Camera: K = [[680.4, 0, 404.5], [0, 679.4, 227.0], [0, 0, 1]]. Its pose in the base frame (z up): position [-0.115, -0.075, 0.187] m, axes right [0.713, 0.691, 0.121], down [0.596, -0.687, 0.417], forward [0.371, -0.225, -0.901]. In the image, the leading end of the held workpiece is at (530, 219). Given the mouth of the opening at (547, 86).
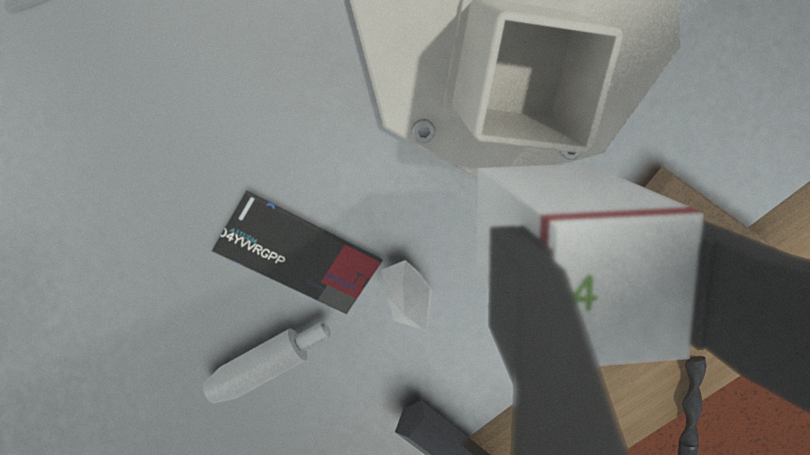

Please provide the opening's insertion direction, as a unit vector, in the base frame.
[0.00, 0.00, -1.00]

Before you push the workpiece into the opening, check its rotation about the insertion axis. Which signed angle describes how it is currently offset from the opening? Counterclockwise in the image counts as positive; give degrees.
+9°

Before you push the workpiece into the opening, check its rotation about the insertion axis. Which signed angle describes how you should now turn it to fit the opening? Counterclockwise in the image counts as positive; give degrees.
-9°

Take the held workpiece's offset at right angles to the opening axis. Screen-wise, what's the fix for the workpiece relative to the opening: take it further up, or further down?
Take it further up on the screen.

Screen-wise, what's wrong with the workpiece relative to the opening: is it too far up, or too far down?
It's too far down on the screen.

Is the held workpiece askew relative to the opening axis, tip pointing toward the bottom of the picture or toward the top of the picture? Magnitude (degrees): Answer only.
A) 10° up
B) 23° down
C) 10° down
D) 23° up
C

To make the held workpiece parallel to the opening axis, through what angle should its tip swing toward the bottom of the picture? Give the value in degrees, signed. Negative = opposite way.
-10

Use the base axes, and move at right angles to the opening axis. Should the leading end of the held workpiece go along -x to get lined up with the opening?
yes

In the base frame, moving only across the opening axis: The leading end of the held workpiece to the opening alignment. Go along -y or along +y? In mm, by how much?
24.0 mm +y

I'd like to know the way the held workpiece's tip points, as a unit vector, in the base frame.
[0.11, -0.13, -0.99]

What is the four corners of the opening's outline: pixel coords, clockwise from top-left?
(505, 19), (616, 36), (586, 147), (481, 134)

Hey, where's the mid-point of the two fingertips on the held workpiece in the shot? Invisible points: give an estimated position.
(590, 271)

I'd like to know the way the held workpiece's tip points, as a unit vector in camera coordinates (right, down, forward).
[-0.13, -0.26, 0.96]

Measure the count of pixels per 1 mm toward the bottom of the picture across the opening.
4.3

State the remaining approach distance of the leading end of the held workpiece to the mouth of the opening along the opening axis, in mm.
13.8 mm

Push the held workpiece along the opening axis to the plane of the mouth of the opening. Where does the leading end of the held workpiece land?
(514, 197)
